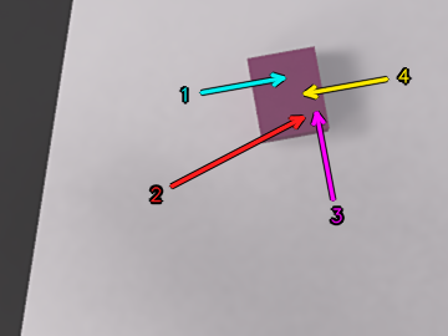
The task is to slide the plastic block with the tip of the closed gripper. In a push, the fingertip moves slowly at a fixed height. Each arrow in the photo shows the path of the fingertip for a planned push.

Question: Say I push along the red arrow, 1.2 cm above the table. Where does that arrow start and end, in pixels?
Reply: From (172, 186) to (302, 118)

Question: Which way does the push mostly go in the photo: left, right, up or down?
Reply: right

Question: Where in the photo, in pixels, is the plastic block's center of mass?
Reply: (287, 95)

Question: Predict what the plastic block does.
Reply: It slides, and turns counterclockwise by about 35° (seen from above).
